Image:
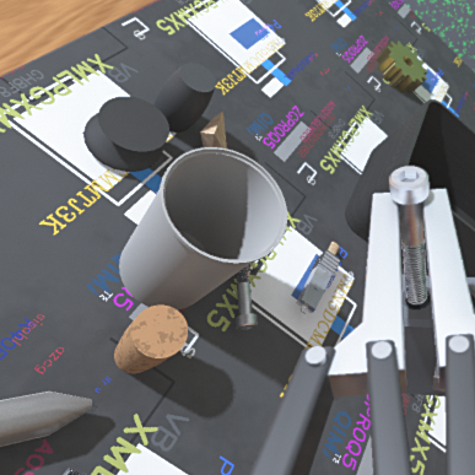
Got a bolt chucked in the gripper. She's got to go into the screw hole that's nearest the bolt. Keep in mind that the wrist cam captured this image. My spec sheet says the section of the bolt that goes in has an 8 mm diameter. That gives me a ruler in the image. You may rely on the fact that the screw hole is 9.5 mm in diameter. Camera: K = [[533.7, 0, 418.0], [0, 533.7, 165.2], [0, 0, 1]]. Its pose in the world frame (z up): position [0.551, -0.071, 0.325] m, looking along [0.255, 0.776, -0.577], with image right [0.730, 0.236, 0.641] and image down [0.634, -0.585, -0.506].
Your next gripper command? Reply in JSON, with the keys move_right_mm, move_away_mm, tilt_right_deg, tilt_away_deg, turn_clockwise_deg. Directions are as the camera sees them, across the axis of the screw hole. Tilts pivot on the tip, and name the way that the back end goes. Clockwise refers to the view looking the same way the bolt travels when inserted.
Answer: {"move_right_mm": 0.2, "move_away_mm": 1.6, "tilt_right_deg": -3, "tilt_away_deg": 0, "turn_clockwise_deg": 0}
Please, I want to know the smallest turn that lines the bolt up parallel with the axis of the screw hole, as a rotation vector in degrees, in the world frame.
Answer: [1, -3, 1]
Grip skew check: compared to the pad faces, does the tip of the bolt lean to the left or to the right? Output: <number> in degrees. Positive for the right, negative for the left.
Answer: 0.0
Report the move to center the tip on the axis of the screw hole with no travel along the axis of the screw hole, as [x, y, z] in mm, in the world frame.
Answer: [-0.3, 1.5, -0.3]
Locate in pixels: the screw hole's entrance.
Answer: (417,297)
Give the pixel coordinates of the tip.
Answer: (416,296)
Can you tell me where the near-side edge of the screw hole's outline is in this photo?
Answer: (418,306)
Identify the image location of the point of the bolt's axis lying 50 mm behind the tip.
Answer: (409,191)
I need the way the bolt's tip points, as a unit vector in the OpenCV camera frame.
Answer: [0.04, 0.81, 0.58]
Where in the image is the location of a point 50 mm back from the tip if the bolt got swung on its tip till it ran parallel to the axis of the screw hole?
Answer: (400,192)
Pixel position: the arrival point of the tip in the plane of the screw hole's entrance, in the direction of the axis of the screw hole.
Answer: (417,300)
